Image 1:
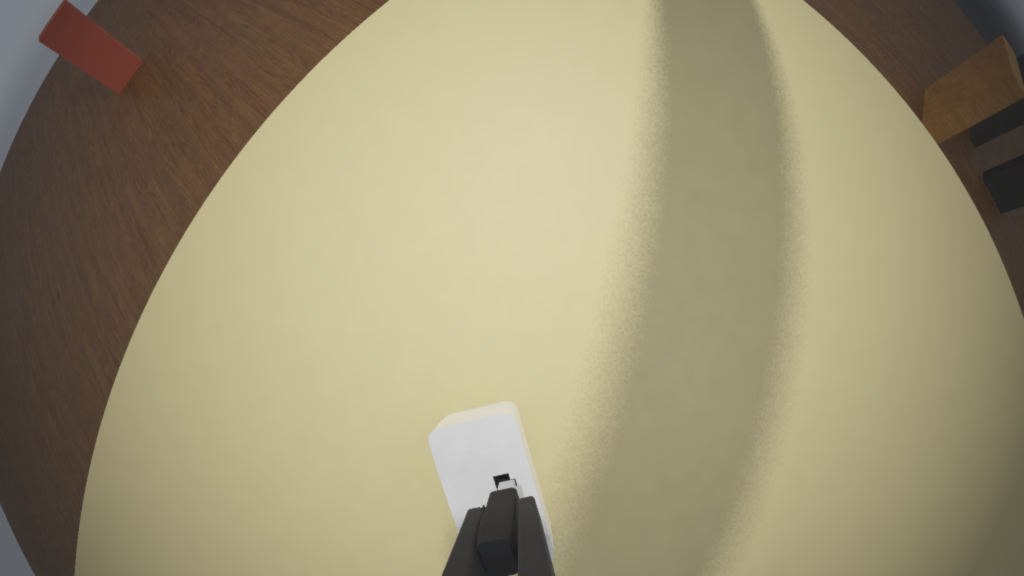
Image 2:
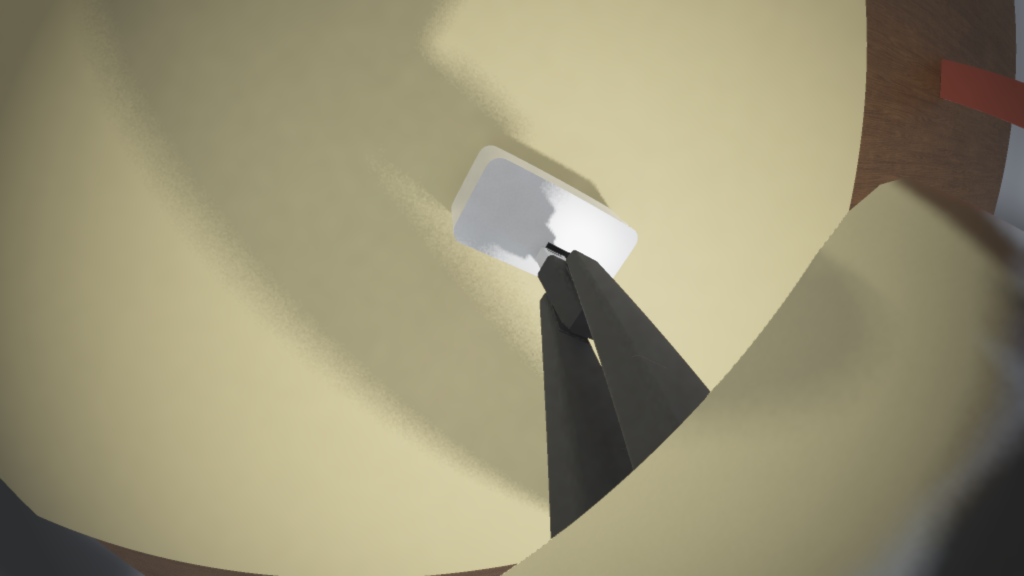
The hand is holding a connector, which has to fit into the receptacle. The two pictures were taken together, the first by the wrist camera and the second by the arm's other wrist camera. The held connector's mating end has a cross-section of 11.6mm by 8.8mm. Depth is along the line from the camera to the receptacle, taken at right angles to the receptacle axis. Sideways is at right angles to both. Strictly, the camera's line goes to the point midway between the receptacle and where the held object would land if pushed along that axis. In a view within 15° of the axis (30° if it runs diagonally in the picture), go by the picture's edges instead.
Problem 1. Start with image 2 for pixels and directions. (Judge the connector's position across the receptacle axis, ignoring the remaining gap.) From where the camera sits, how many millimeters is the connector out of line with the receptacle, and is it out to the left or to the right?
3.1 mm, to the left
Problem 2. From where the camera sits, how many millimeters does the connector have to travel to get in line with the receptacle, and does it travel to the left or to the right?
3.1 mm, to the right
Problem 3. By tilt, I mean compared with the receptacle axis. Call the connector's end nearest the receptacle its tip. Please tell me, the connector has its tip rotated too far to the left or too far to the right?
Too far to the left.
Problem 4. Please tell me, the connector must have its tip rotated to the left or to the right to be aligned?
To the right.
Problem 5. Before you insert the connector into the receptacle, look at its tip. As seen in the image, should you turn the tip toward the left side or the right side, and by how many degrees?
The right side, 2 degrees
